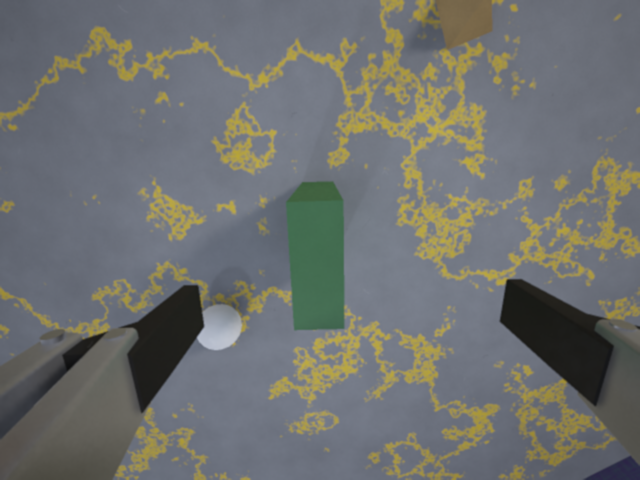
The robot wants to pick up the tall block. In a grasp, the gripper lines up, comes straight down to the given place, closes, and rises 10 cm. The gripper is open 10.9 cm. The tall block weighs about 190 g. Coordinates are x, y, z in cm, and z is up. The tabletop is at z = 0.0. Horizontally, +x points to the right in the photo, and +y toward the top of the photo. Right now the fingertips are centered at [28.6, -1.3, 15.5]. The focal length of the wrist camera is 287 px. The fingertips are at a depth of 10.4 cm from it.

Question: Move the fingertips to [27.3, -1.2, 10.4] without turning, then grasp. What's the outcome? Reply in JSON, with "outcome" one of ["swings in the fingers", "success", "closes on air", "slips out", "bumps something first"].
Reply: {"outcome": "success"}

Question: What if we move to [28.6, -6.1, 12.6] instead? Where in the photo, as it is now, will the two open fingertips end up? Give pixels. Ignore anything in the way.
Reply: [235, 363] and [450, 359]

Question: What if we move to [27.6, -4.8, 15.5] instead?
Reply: [187, 385] and [462, 381]
